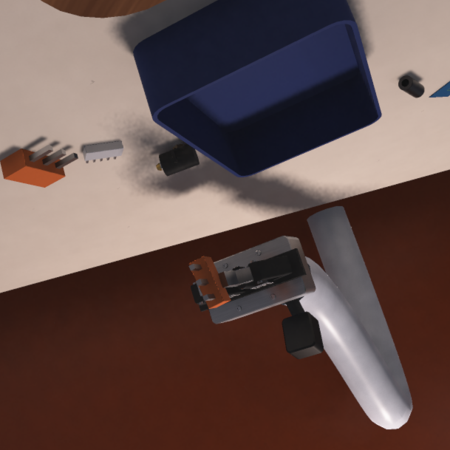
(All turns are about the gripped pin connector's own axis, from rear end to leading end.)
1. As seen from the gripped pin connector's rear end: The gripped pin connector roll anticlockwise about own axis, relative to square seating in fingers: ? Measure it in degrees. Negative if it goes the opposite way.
-7

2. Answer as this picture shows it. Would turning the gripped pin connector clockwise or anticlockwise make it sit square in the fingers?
clockwise
